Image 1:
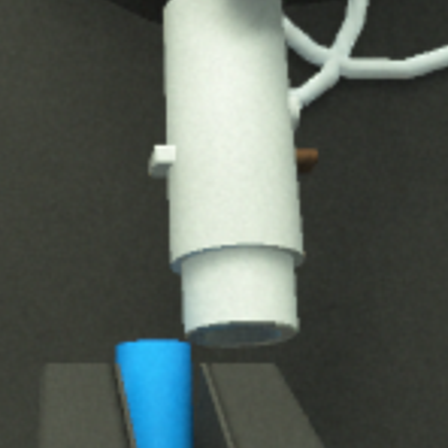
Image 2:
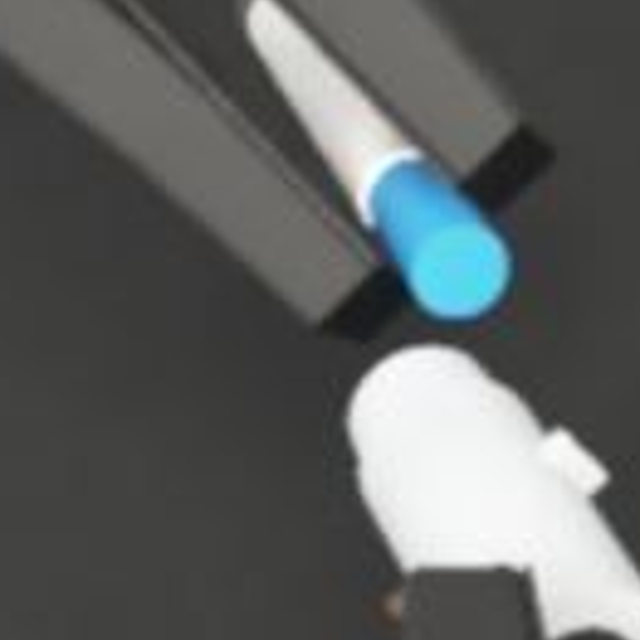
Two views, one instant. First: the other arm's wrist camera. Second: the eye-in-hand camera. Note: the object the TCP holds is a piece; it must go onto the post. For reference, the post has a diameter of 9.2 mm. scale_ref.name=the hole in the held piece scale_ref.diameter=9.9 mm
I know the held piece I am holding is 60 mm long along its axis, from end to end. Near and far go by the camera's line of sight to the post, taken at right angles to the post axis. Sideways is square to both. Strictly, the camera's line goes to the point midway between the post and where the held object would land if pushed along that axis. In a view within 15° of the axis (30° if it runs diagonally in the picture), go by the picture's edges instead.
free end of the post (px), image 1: (153, 346)
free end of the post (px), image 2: (459, 271)
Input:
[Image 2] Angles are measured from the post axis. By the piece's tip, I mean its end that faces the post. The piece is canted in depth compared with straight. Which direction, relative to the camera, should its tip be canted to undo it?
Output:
Away from the camera
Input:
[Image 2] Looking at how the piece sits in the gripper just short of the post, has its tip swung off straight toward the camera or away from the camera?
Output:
Its tip has swung 3° toward the camera.
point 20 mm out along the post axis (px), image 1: (148, 190)
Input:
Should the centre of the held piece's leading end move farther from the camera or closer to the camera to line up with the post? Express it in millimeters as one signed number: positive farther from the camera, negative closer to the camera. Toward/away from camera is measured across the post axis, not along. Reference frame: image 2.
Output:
-9.8
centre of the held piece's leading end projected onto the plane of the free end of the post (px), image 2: (415, 403)
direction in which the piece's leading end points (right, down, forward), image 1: [0.00, 0.97, -0.26]
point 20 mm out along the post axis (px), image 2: (515, 350)
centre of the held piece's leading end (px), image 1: (241, 335)
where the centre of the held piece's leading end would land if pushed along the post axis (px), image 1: (241, 354)
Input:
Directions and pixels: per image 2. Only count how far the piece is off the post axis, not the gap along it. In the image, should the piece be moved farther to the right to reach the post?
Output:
Yes
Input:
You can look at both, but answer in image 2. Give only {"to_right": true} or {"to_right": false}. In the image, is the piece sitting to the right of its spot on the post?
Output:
{"to_right": false}
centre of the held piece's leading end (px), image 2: (421, 414)
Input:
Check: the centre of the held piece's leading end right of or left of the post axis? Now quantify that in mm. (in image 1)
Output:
11.0 mm right
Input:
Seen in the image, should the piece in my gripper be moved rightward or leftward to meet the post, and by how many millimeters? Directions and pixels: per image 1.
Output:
Leftward, 11.0 mm
